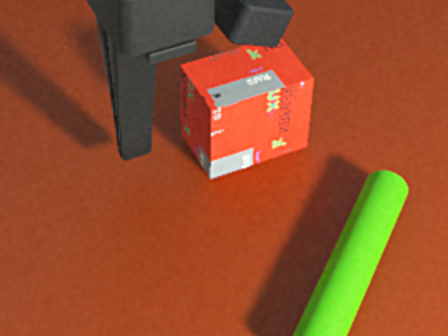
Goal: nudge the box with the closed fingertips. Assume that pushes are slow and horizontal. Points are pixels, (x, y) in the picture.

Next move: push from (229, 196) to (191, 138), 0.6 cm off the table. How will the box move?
It slides, and turns clockwise by about 40° (seen from above).
